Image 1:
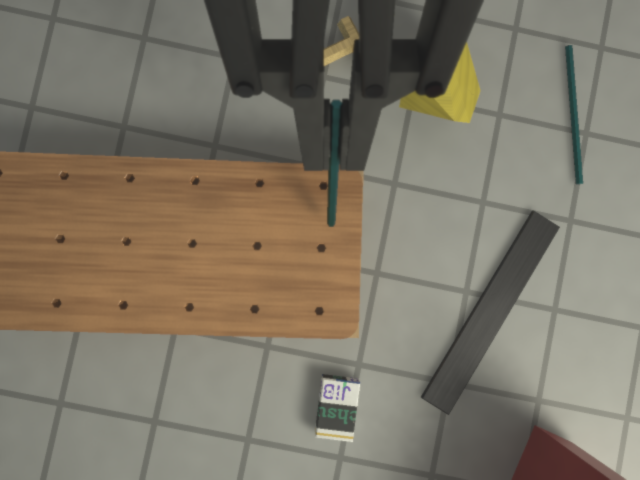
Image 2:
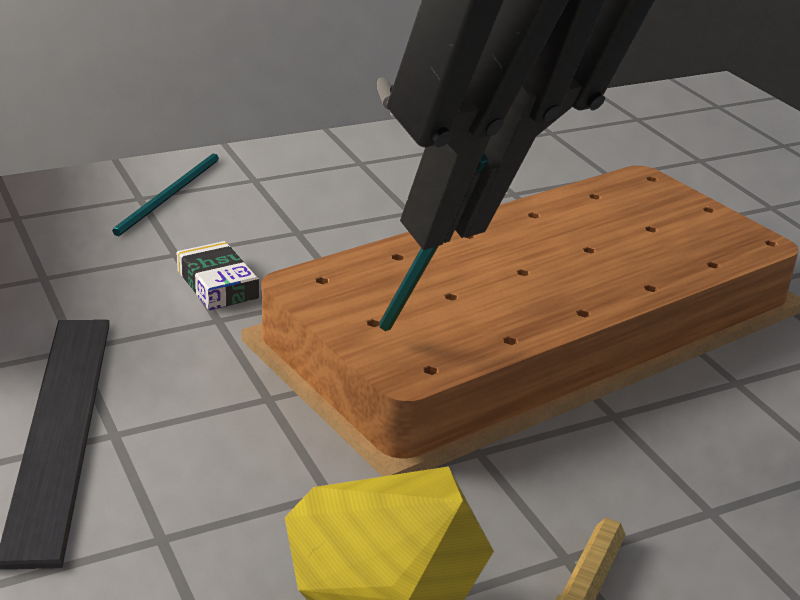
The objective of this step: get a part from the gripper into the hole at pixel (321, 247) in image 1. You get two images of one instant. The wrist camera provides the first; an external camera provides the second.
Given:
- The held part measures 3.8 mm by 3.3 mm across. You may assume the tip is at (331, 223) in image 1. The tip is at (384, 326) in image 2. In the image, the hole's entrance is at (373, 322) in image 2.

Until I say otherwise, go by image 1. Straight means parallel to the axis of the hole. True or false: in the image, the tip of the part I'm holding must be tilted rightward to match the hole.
False
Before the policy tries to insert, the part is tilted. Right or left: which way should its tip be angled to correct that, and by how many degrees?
Left, 2 degrees
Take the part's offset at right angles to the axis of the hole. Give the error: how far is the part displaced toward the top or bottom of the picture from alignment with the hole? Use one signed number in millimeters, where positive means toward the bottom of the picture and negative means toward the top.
-10.4 mm
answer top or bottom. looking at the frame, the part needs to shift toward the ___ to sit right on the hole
bottom
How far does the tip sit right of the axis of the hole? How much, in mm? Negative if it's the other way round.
4.1
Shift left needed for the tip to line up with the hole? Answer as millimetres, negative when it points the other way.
4.1
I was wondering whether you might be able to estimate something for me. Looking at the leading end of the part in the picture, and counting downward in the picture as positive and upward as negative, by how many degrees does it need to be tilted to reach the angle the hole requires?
-25°
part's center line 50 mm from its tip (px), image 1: (334, 150)
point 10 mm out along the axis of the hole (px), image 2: (375, 293)
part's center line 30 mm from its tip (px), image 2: (421, 262)
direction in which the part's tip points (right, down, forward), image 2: [-0.33, 0.58, 0.74]
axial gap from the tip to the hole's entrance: 5.9 mm
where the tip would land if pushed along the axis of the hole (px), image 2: (383, 343)
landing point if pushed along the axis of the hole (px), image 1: (330, 224)
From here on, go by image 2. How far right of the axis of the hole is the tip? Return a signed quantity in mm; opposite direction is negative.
3.2
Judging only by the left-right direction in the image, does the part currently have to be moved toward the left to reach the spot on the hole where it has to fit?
Yes
